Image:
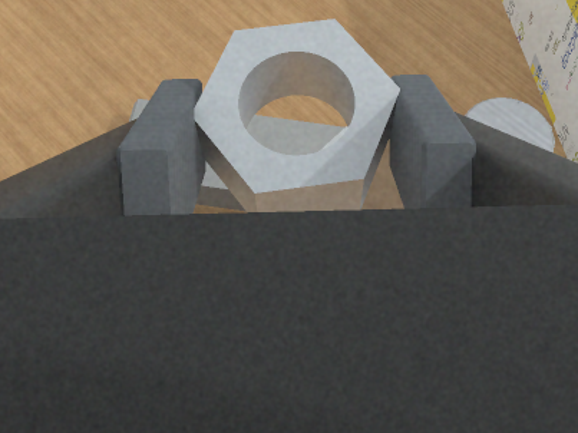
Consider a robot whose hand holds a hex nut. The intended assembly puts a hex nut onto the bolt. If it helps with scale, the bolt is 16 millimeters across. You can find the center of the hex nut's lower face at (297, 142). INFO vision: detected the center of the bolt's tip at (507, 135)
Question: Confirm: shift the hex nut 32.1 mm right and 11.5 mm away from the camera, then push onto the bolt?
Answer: No. Swing the hex nut's back end 6° away from the camera, pivoting on its lower end. Then make that move, and push it straight on.
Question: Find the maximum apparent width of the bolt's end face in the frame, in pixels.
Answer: 91 px
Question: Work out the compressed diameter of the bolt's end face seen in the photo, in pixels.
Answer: 74 px
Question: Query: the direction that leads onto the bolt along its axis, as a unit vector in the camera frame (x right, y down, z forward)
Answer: [-0.03, 0.54, 0.84]
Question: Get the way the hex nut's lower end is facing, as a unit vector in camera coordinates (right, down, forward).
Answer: [-0.03, 0.44, 0.90]
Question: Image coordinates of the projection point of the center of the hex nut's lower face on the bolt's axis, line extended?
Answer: (513, 117)
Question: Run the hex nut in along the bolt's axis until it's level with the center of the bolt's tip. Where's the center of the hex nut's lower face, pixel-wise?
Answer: (297, 160)
